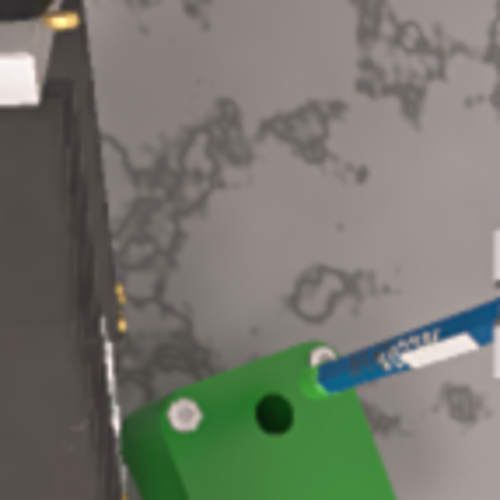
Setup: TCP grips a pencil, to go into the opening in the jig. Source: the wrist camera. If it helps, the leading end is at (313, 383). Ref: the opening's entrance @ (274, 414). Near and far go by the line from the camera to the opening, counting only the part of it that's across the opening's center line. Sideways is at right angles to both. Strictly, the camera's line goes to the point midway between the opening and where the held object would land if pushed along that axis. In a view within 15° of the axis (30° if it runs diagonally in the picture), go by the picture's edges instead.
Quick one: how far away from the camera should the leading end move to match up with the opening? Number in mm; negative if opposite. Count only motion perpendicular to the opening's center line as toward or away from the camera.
-5.4
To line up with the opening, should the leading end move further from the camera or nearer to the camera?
Nearer
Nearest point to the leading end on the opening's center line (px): (296, 408)
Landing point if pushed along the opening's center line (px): (291, 391)
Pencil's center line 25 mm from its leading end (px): (364, 365)
